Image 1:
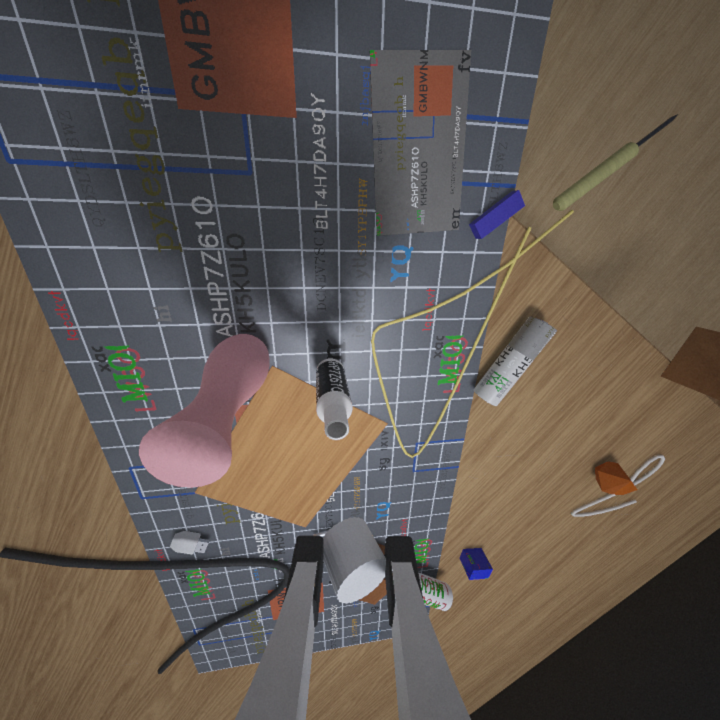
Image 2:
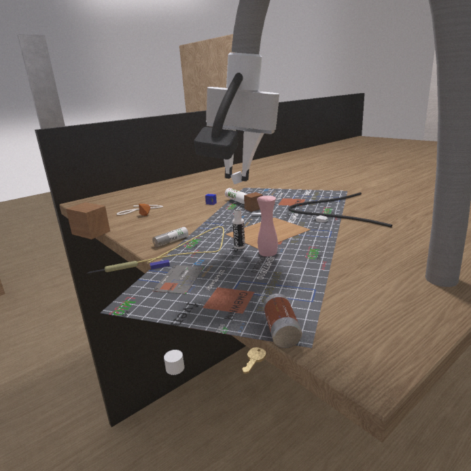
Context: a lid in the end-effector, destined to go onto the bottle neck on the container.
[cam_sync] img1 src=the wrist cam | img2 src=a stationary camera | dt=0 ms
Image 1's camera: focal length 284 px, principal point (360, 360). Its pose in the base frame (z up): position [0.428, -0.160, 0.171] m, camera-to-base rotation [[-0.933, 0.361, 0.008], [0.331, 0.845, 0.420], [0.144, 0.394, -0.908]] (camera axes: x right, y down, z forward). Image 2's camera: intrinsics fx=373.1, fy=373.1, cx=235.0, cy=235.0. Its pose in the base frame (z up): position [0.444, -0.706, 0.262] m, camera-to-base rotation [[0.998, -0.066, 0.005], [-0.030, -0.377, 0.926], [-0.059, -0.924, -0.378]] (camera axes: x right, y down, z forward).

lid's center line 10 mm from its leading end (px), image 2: (237, 176)
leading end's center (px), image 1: (343, 537)
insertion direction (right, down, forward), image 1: [-0.14, -0.39, 0.91]
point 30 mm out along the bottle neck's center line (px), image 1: (342, 474)
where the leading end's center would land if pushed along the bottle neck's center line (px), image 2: (240, 208)

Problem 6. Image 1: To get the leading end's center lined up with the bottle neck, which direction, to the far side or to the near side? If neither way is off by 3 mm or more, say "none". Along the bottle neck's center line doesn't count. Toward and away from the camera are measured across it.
near side

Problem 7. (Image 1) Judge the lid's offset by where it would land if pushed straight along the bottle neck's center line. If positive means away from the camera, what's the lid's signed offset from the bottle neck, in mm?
+13.4 mm
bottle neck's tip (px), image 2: (237, 210)
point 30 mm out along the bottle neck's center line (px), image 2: (236, 194)
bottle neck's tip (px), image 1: (337, 430)
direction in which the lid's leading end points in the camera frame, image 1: [-0.45, -0.38, 0.81]
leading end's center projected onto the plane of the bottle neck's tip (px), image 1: (335, 451)
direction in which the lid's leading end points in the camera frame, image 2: [0.35, 0.91, 0.24]
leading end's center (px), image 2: (239, 182)

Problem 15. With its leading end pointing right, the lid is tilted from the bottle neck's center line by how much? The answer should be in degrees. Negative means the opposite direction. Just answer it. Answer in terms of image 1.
-19

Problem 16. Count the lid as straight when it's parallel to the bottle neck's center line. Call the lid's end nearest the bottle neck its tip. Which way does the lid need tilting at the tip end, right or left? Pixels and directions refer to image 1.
Right

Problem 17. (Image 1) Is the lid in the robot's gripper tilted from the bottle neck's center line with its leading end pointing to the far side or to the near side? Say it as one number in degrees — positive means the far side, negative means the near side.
-3
